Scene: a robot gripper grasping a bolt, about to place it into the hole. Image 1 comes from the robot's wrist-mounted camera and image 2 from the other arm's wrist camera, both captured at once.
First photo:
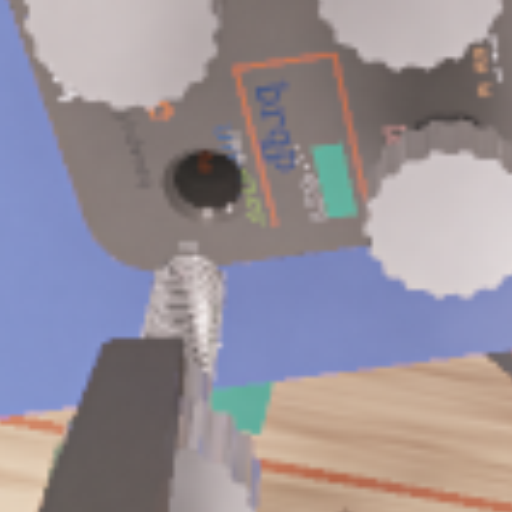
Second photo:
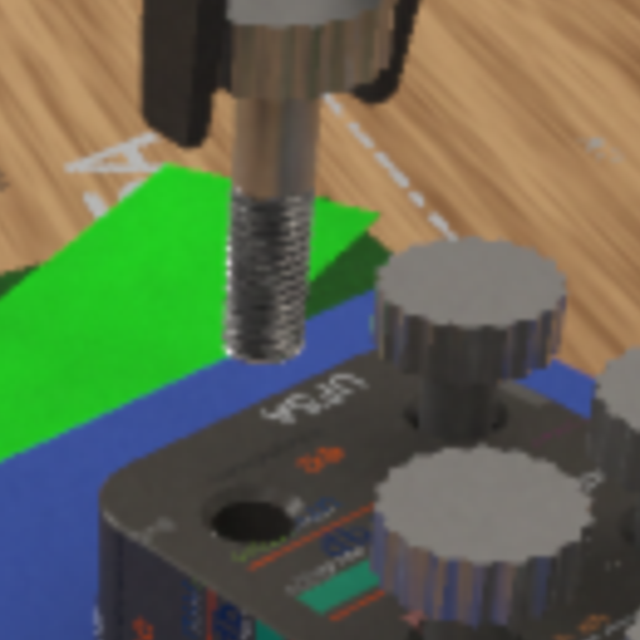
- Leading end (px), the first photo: [190, 282]
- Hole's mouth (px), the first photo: [208, 186]
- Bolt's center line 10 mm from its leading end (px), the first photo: [182, 326]
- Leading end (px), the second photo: [262, 345]
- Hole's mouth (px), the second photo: [253, 513]
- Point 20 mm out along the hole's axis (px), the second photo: [260, 379]
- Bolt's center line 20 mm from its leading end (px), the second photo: [272, 197]
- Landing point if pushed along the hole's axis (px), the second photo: [253, 513]
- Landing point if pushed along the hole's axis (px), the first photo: [208, 186]
